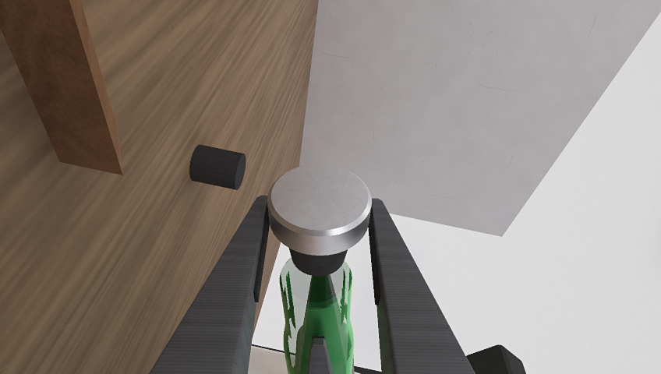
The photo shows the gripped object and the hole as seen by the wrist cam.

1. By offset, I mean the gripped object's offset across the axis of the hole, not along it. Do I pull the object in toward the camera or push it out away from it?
Push it out away from the camera, 3.2 mm.
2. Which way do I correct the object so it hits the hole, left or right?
left
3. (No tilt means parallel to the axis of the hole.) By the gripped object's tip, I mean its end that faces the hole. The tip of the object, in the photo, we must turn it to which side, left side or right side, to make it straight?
right
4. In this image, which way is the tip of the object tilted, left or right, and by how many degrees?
Left, 2 degrees
